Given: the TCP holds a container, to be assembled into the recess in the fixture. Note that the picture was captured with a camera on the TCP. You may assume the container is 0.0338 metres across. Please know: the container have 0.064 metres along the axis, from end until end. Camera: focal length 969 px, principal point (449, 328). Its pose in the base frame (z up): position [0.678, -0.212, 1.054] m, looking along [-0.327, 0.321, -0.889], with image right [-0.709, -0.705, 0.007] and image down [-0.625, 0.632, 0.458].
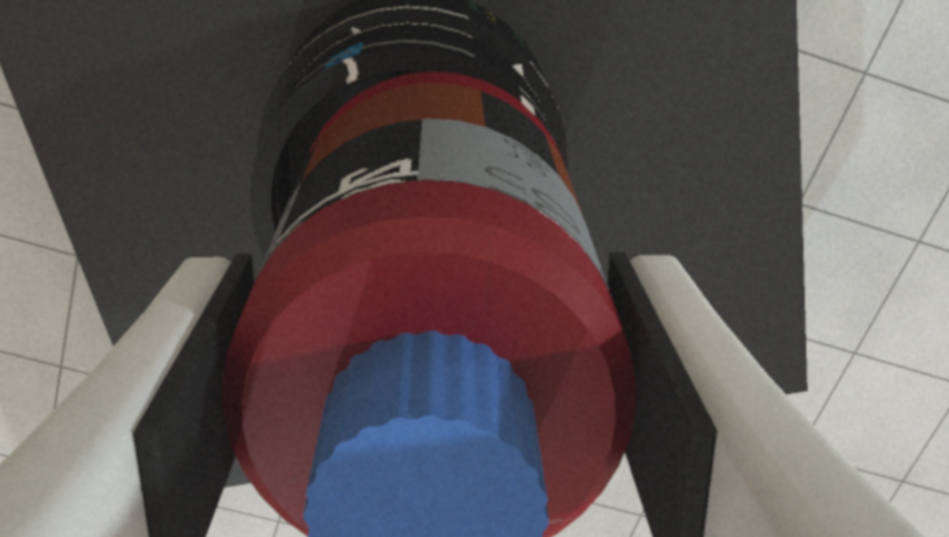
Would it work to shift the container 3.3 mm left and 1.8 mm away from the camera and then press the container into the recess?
Yes. It's already straight, so go ahead.

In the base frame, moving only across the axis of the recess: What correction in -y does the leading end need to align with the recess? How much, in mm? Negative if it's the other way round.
-3.5

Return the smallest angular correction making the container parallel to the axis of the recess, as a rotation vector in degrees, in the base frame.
[0, 0, 0]

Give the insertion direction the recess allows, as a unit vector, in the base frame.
[0.00, 0.00, -1.00]

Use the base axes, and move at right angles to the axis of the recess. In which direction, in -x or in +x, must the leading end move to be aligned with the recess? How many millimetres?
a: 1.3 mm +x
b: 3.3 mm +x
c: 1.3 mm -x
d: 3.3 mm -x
a

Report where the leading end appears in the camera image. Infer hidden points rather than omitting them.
(434, 202)

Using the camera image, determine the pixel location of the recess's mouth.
(408, 209)

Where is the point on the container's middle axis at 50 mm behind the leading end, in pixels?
(429, 410)

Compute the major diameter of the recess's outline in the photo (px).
275 px

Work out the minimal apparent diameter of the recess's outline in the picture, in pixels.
258 px

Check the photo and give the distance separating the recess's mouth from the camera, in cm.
12.7 cm

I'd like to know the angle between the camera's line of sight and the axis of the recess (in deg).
20 deg

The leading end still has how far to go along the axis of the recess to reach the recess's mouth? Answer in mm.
1.4 mm

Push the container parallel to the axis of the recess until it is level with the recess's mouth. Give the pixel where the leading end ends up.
(435, 198)

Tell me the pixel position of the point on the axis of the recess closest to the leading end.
(408, 213)
